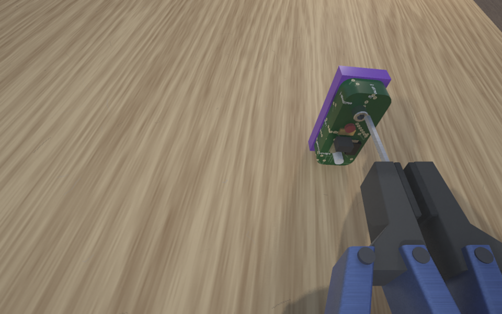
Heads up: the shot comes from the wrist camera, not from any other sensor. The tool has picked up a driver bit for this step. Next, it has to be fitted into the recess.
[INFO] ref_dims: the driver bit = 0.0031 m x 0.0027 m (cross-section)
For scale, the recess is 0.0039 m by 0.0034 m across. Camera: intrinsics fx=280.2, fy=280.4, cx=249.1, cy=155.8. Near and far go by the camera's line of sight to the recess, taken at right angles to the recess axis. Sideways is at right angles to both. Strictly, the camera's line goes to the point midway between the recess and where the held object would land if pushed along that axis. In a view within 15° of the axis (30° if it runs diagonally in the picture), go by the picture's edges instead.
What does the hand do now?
Roll the driver bit 6 degrees clockwise, as seen from its rear end. Shift the driver bit 0.25 cm to the left. Then push it straight in.
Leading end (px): [367, 117]
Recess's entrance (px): [360, 117]
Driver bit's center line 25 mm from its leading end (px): [384, 157]
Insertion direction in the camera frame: [-0.01, -0.78, 0.62]
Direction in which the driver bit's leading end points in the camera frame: [-0.01, -0.76, 0.65]
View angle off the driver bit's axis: 47 degrees
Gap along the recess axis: 0.17 cm
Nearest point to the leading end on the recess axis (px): [361, 119]
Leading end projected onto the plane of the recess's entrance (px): [366, 114]
